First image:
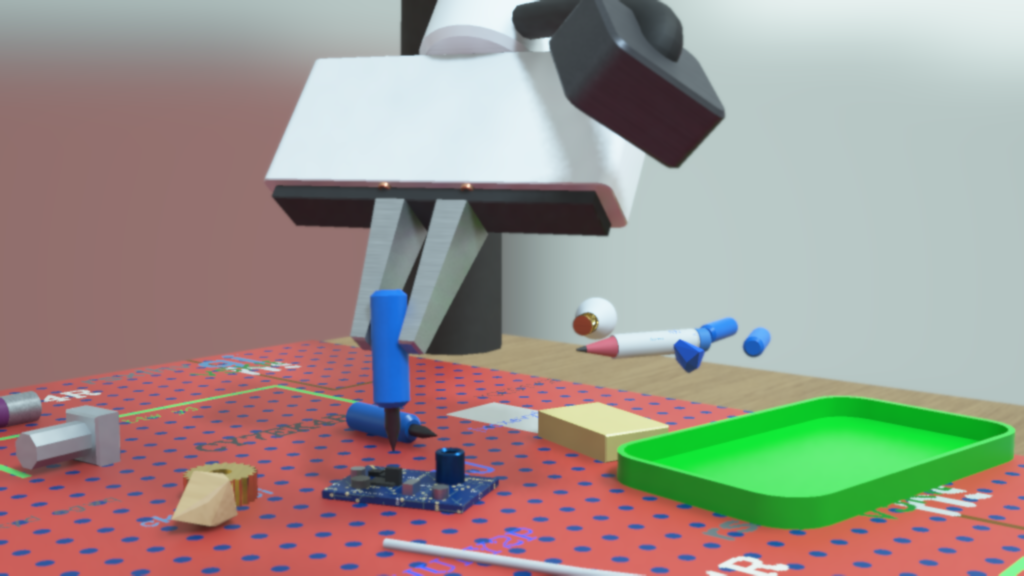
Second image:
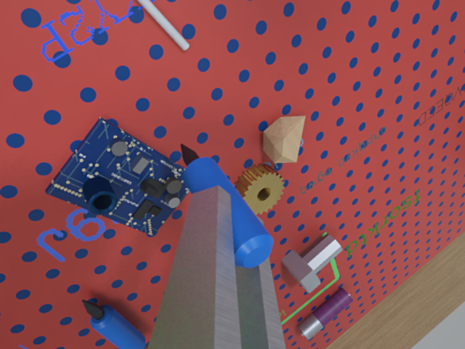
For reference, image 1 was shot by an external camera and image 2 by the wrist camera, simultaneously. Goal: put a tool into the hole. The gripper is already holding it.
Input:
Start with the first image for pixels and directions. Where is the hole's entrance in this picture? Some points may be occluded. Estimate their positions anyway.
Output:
(449, 450)
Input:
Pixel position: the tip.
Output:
(393, 451)
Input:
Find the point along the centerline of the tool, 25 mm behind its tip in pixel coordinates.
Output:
(391, 378)
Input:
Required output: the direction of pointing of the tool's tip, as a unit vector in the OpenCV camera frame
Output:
[0.03, 1.00, -0.01]
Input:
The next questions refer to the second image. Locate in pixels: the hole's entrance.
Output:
(103, 203)
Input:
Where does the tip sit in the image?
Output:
(181, 144)
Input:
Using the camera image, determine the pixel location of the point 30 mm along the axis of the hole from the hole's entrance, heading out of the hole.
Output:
(125, 253)
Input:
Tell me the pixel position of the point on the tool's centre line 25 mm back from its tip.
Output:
(209, 186)
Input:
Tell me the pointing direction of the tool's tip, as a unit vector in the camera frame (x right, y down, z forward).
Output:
[-0.45, -0.60, 0.66]
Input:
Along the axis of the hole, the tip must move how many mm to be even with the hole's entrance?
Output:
8.6 mm
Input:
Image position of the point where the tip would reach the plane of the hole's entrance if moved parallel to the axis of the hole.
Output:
(172, 134)
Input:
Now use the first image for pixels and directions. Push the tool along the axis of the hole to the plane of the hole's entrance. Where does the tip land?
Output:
(393, 475)
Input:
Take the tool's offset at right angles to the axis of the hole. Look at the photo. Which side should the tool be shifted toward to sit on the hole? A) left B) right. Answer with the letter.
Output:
B
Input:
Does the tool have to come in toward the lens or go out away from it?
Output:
out
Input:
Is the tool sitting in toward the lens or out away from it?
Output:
in
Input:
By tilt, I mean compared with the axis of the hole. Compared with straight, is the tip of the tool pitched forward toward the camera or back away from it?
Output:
The tip is pitched forward toward the camera.
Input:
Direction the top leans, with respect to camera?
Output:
Away from the camera.
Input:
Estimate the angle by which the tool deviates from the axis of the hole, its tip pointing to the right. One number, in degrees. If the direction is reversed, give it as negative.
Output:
1.2
